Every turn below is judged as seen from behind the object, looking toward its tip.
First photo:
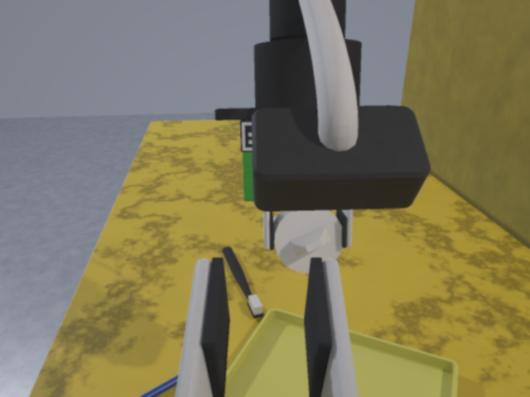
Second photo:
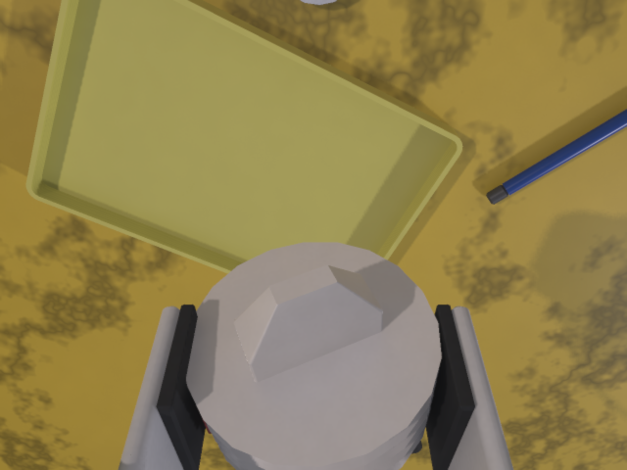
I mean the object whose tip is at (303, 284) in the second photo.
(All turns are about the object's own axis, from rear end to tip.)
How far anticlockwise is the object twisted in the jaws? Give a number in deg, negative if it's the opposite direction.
-22.5
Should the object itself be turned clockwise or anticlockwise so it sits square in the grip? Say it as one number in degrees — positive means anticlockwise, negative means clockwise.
22.5
